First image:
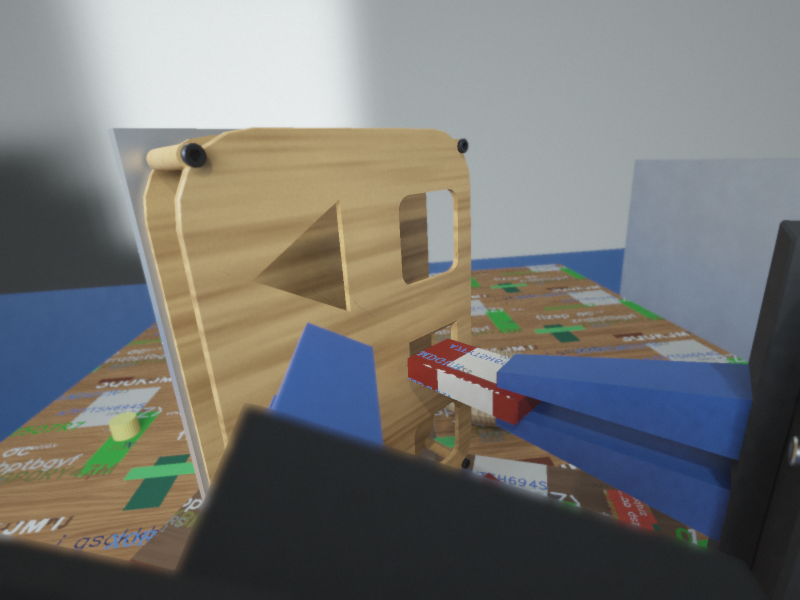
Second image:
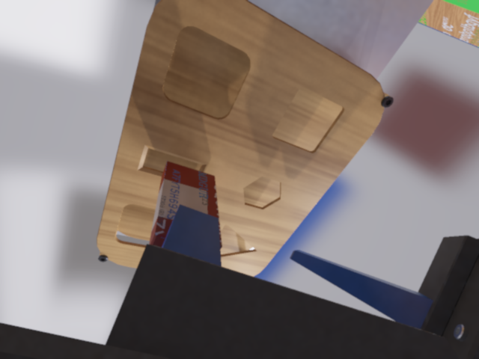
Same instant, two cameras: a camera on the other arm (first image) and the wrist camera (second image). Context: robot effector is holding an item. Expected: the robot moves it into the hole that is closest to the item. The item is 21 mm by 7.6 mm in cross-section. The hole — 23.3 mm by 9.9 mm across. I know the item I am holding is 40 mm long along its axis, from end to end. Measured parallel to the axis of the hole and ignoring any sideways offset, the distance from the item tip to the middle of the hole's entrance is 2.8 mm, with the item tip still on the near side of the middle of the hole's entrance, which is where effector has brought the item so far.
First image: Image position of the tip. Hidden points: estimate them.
(427, 357)
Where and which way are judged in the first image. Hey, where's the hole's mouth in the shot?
(434, 347)
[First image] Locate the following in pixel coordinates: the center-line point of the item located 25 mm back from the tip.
(489, 380)
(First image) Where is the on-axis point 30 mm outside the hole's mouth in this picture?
(508, 372)
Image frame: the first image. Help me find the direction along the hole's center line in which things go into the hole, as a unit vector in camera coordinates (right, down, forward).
[-0.71, -0.18, 0.68]
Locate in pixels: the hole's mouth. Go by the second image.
(172, 167)
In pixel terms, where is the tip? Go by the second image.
(188, 174)
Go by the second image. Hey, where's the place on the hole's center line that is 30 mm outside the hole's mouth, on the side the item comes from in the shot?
(166, 215)
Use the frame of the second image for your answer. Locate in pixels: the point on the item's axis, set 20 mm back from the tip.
(187, 205)
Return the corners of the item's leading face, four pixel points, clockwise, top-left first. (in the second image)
(168, 161), (213, 175), (207, 186), (163, 173)
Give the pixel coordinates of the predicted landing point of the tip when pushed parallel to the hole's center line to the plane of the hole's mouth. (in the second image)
(188, 171)
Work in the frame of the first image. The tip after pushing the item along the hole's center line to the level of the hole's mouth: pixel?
(421, 355)
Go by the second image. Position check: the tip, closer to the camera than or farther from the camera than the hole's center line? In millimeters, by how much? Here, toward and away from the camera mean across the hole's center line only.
farther, 1.3 mm
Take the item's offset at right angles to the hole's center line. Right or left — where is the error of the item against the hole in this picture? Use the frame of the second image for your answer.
Right
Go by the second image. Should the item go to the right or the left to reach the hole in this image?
The left
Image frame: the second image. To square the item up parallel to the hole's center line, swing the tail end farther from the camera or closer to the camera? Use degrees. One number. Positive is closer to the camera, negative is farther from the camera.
-0.1
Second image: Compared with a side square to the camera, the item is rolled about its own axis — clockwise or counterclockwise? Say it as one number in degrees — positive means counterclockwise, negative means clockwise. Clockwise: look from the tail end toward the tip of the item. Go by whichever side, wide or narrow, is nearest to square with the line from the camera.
-17.8
